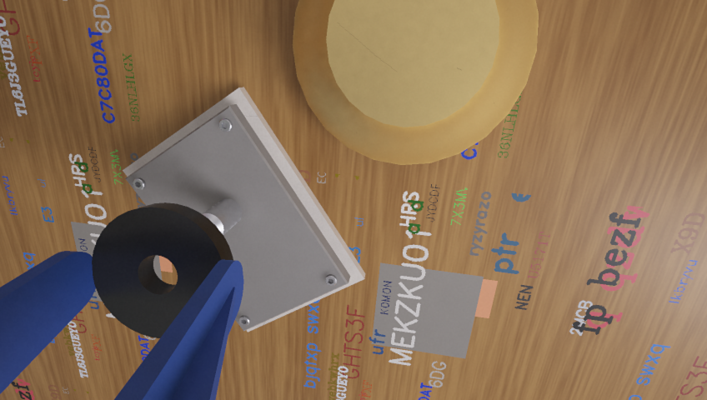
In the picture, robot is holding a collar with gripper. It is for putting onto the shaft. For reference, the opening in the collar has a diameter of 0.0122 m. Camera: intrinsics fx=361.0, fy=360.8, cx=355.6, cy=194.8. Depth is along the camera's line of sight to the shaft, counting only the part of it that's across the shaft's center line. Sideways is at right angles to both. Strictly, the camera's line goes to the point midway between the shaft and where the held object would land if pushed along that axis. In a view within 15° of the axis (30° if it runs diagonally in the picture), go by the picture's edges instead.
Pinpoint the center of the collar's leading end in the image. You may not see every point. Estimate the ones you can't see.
(171,266)
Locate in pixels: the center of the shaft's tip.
(206,229)
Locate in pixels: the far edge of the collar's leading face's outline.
(126,301)
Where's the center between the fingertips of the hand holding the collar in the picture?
(162,269)
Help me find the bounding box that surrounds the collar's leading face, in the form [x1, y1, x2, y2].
[109, 203, 234, 326]
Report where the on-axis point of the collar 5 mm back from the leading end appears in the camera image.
(162,272)
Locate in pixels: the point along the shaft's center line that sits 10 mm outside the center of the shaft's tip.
(191,241)
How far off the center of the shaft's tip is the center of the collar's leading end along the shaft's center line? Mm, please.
24.1 mm
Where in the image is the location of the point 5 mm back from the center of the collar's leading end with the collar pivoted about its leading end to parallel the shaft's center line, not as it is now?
(161,274)
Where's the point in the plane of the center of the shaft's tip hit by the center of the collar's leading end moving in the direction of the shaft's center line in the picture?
(210,233)
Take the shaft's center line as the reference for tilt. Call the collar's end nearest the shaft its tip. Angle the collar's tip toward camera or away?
toward
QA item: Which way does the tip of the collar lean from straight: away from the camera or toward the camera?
The tip leans 8.9° away from the camera.
